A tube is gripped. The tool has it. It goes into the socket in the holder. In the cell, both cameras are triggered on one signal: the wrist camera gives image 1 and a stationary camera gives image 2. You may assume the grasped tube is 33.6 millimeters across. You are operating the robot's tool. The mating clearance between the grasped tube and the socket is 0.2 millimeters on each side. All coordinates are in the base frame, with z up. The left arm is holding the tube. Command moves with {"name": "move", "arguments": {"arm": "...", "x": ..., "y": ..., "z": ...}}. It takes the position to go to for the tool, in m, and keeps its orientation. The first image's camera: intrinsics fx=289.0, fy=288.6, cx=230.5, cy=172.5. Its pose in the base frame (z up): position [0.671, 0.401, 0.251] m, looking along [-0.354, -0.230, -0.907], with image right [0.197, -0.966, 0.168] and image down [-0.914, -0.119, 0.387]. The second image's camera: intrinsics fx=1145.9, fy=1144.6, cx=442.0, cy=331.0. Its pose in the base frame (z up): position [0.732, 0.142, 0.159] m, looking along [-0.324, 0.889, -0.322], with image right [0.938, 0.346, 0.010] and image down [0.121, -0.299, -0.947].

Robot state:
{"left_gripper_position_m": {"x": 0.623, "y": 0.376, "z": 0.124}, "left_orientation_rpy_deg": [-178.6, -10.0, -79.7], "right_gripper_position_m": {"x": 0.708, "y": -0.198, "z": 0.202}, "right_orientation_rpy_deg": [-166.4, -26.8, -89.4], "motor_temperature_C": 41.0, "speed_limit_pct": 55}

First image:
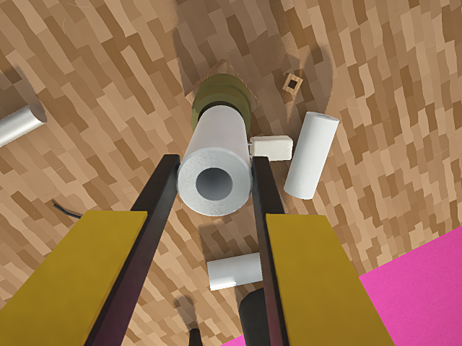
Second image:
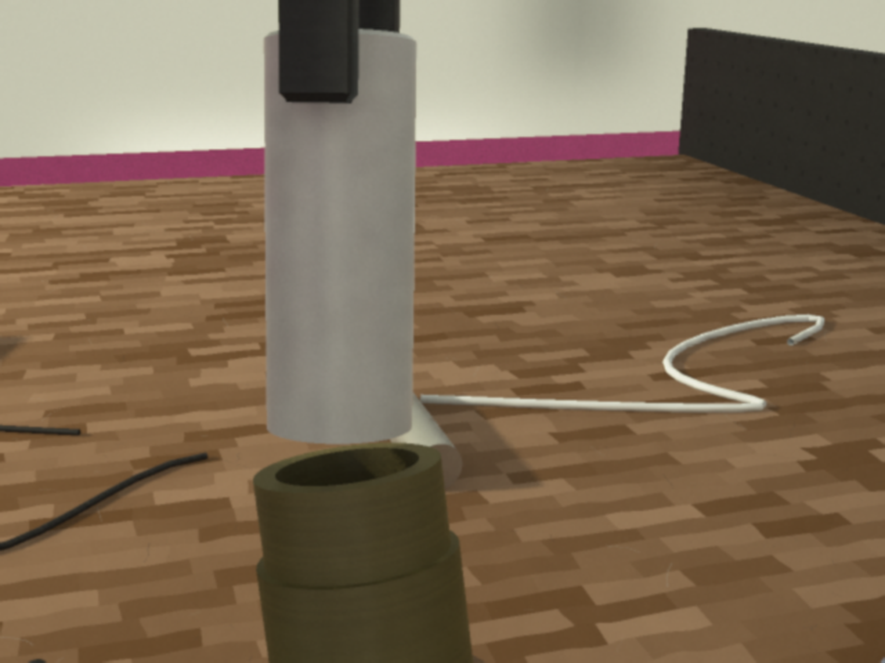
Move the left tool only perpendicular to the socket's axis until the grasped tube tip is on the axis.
{"name": "move", "arguments": {"arm": "left", "x": 0.623, "y": 0.377, "z": 0.124}}

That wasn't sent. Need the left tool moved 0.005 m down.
{"name": "move", "arguments": {"arm": "left", "x": 0.623, "y": 0.376, "z": 0.119}}
